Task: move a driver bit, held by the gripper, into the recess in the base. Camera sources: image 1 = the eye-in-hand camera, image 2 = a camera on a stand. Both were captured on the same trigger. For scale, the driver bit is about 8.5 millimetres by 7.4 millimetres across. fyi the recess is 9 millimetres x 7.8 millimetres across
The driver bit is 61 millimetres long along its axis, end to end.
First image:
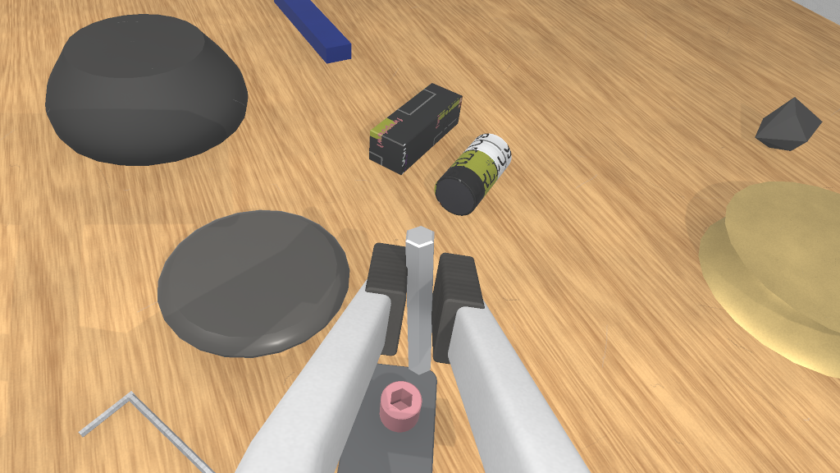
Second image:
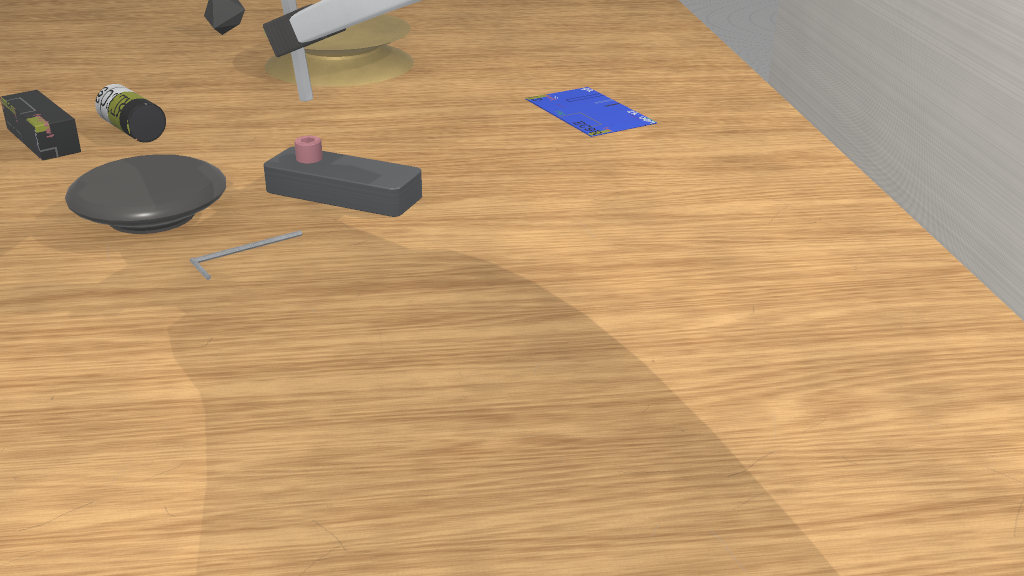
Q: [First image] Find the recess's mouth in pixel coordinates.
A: (401, 399)

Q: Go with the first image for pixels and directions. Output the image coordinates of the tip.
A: (419, 364)

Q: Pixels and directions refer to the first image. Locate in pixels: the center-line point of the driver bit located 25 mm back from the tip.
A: (419, 319)

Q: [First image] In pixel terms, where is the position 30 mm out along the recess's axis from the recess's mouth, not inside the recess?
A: (408, 356)

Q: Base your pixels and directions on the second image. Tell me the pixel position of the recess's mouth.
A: (307, 140)

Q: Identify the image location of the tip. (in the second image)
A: (306, 99)

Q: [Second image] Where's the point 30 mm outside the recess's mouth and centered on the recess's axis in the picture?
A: (303, 89)

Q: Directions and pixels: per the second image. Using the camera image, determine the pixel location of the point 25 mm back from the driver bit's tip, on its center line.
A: (298, 57)

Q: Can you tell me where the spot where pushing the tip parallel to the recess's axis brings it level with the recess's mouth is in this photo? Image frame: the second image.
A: (309, 137)

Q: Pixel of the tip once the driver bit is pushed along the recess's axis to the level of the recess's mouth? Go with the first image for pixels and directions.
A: (413, 396)

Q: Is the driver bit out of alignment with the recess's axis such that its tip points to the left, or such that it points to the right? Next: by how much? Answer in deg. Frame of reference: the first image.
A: 5.8° right

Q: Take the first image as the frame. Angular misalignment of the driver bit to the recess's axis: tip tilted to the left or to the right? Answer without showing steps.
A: Right

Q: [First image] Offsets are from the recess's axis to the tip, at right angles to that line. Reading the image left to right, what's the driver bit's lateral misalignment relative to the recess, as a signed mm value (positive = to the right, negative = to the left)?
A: +4.4 mm

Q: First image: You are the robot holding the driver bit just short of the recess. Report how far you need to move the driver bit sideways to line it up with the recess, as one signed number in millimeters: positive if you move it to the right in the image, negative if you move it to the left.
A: -4.4 mm

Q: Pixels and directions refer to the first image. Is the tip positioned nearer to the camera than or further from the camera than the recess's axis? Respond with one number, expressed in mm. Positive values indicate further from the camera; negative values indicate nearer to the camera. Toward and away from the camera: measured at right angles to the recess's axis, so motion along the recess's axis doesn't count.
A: +1.7

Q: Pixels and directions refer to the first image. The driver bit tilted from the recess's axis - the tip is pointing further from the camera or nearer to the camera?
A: Nearer

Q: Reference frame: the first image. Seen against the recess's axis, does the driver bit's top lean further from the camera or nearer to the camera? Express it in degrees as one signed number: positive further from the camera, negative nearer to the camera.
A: +2.1

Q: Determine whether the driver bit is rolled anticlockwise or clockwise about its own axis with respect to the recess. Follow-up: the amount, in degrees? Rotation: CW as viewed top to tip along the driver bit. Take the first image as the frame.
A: 0.0°

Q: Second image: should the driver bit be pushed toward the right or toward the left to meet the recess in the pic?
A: toward the left

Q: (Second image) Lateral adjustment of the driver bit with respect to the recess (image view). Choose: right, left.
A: Left
